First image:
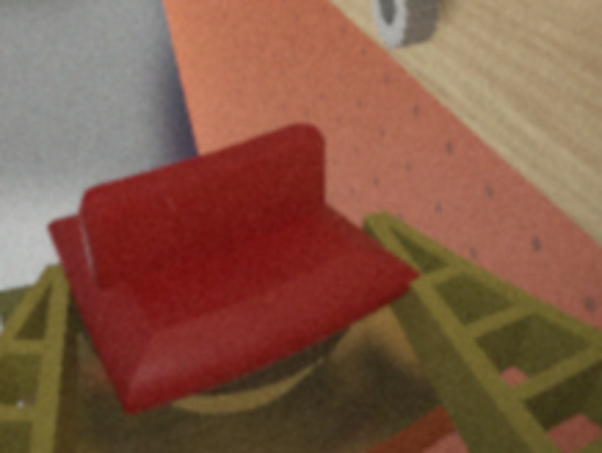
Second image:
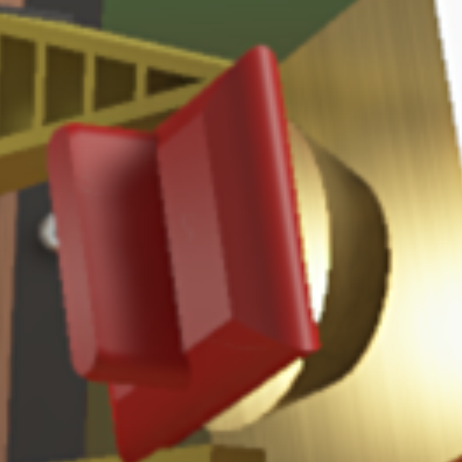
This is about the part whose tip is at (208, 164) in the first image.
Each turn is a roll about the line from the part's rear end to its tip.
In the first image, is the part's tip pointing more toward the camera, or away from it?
toward
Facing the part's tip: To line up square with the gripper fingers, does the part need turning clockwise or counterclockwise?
clockwise
